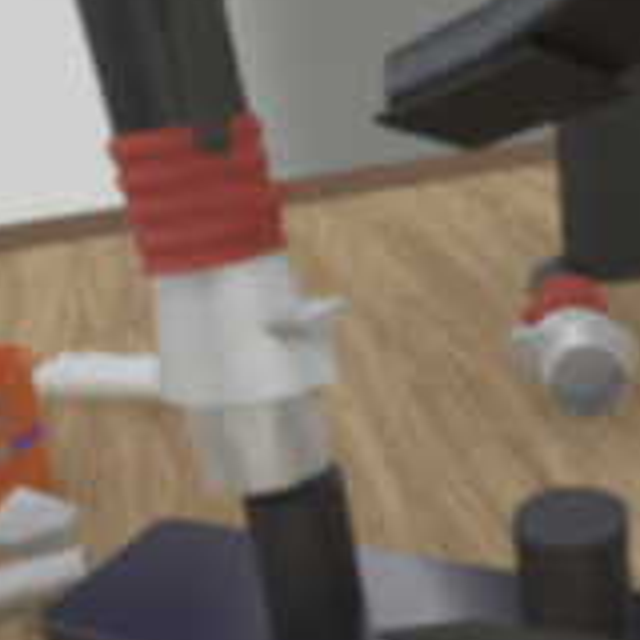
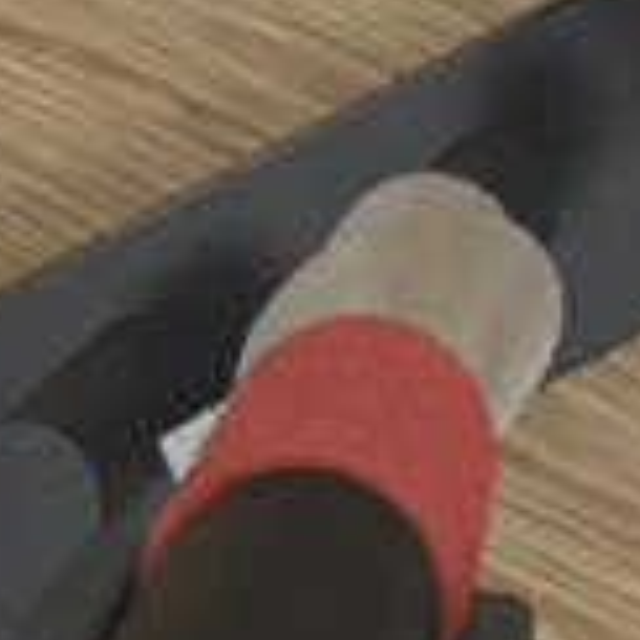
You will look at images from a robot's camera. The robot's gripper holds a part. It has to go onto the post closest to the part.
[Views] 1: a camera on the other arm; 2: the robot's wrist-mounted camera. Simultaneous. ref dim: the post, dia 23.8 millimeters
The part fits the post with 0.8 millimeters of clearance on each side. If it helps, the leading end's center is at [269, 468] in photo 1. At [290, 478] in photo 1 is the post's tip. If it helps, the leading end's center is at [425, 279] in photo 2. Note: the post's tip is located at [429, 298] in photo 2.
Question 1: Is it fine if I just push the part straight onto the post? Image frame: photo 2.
Not yet. Swing the part's back end 7° left, pivoting on its leading end. Move the part 0.6 mm left and 4.1 mm down in the image. Then guide it straight on.
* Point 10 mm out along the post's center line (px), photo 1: [282, 438]
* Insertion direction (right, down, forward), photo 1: [0.09, 0.87, 0.48]
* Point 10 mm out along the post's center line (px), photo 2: [408, 329]
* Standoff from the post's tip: 4.1 mm
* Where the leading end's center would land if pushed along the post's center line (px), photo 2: [433, 267]
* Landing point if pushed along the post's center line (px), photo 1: [273, 484]
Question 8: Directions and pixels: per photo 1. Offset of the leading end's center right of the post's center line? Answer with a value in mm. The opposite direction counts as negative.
-4.0
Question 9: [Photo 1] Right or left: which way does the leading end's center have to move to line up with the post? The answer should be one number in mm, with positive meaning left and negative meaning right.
-4.0
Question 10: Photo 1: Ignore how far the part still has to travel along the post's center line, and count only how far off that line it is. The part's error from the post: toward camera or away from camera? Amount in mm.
Toward camera, 1.2 mm.
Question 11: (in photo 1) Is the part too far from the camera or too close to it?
Too close to the camera, by 1.2 mm.
